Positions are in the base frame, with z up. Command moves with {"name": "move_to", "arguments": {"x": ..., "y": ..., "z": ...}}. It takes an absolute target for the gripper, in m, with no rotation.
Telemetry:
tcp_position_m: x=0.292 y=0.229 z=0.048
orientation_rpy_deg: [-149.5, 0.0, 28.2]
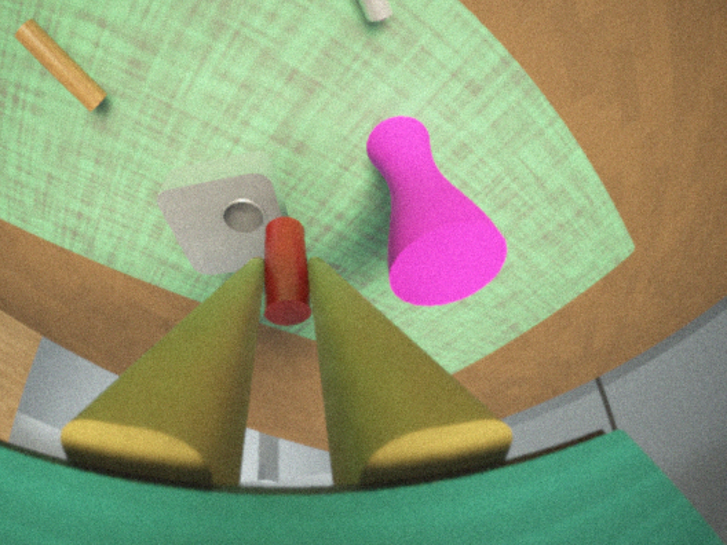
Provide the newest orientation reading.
[-149.5, 0.0, 28.2]
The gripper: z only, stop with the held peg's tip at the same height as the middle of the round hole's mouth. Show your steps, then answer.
Now at x=0.292 y=0.229 z=0.048
Move by x=0.000 y=0.000 z=-0.008
x: 0.292 + 0.000 = 0.292
y: 0.229 + 0.000 = 0.229
z: 0.048 - 0.008 = 0.040
So: {"name": "move_to", "arguments": {"x": 0.292, "y": 0.229, "z": 0.040}}
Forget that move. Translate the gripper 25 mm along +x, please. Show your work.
Now at x=0.292 y=0.229 z=0.048
Move by x=0.025 y=0.000 z=0.000
x: 0.292 + 0.025 = 0.317
y: 0.229 + 0.000 = 0.229
z: 0.048 + 0.000 = 0.048
So: {"name": "move_to", "arguments": {"x": 0.317, "y": 0.229, "z": 0.048}}
